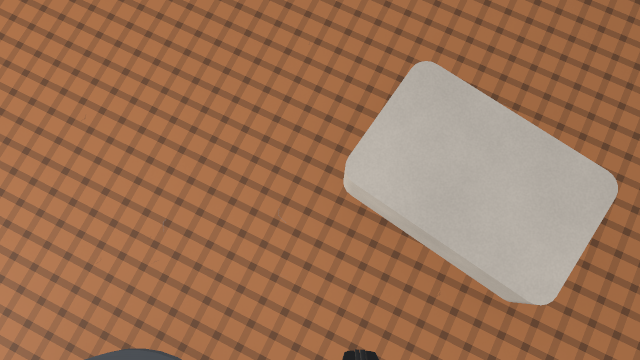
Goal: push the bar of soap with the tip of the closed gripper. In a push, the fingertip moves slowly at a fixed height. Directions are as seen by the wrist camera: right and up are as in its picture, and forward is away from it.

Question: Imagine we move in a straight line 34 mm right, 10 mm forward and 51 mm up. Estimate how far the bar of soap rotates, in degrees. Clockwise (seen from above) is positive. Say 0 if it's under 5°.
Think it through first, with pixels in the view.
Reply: The push goes from (359, 358) to (456, 200).
In the view, it goes mostly up.
The center of mass is at (470, 183).
The push's line passes through the center of mass.
Pushing up, through the center of mass, slides it with almost no turn.
Answer: 0

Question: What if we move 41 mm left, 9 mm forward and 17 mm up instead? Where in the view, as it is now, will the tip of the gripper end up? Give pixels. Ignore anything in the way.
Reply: (238, 299)

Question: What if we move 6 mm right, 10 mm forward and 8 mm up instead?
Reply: (374, 326)

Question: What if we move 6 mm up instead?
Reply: (359, 339)
